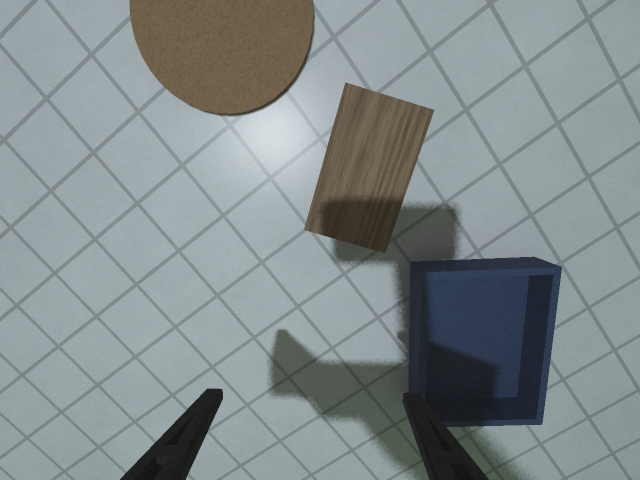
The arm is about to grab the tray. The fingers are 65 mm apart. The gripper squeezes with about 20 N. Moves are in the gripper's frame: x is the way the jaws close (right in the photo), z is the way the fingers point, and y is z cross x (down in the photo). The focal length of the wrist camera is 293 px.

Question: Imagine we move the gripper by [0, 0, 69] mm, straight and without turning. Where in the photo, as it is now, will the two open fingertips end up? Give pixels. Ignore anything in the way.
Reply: [262, 310] and [372, 312]

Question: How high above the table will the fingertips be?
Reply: 9 mm

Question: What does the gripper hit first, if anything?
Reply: Nothing
